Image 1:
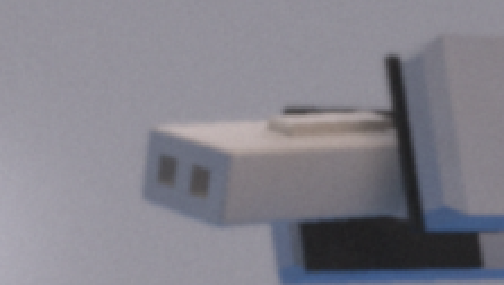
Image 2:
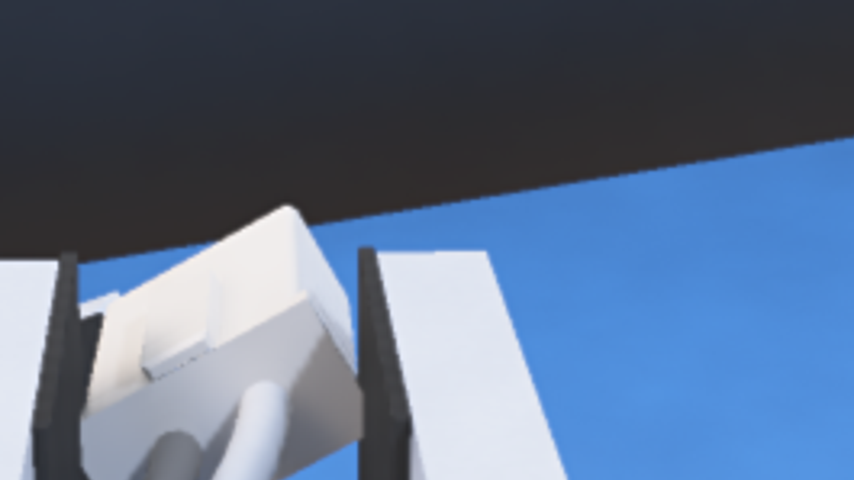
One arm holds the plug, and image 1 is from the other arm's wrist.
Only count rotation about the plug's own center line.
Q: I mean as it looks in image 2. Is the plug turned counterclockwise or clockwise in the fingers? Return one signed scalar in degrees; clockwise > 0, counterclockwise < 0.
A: -29
